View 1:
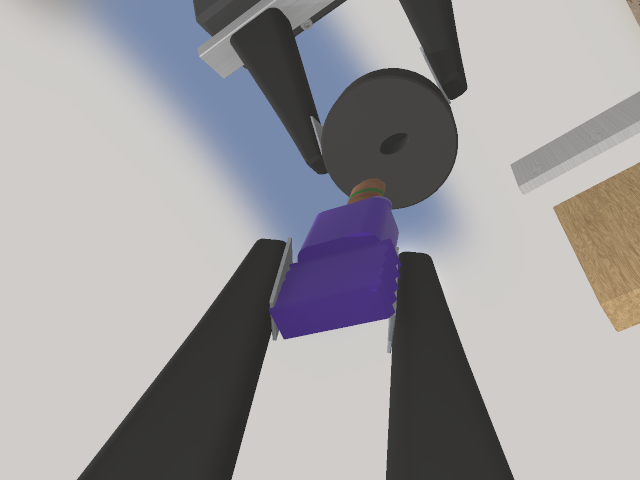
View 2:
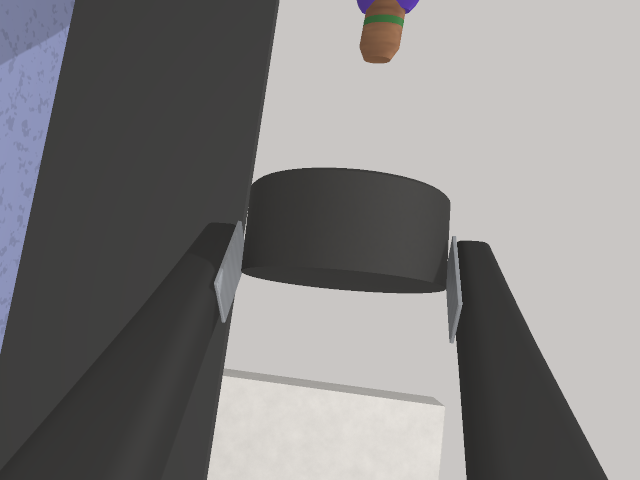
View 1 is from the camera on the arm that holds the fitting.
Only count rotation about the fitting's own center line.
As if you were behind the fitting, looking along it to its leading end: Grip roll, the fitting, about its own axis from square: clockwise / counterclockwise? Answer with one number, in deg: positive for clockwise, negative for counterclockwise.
-24
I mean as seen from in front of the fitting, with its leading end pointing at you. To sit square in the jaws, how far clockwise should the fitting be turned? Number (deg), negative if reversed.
-24
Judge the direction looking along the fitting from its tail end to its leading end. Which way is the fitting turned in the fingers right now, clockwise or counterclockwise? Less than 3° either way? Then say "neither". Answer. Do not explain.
Counterclockwise
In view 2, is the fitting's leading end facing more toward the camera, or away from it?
Toward
